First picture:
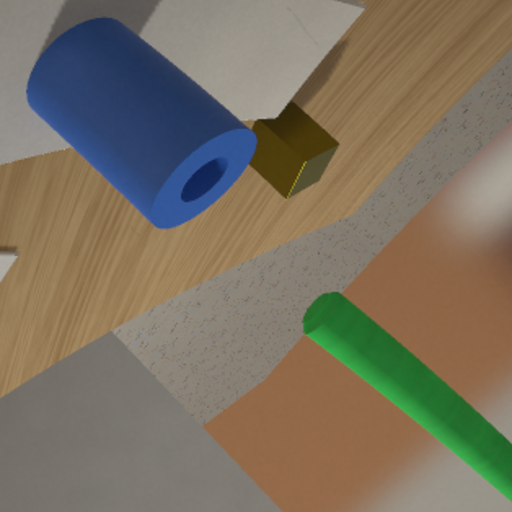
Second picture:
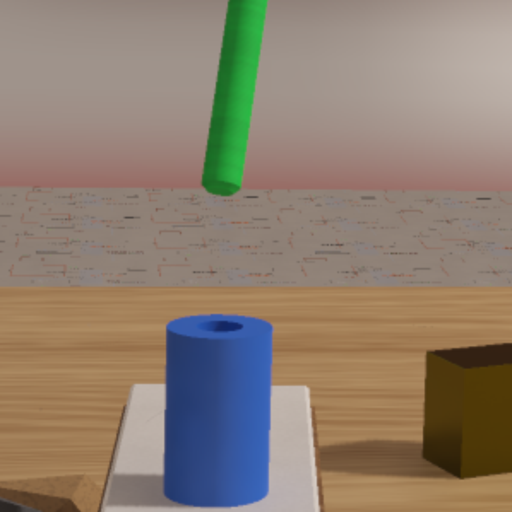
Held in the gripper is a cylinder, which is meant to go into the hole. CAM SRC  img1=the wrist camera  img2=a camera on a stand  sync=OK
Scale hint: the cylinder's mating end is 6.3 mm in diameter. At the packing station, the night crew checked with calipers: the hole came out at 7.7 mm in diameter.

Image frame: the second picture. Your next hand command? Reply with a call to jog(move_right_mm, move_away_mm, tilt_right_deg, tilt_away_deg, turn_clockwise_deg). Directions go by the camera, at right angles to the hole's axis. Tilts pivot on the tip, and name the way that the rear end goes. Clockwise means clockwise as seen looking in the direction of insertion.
jog(0.4, 3.6, -7, -25, 0)
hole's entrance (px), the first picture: [204, 179]
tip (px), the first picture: [314, 307]
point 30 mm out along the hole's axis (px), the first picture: [368, 344]
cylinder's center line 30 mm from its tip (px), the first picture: [479, 444]
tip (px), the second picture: [220, 192]
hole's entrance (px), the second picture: [219, 326]
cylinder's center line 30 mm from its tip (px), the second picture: [245, 16]
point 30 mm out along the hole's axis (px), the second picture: [223, 143]
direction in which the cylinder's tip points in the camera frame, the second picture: [-0.10, 0.94, -0.31]
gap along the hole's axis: 22.7 mm
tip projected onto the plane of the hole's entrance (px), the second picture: [216, 331]
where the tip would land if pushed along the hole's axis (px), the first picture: [188, 181]
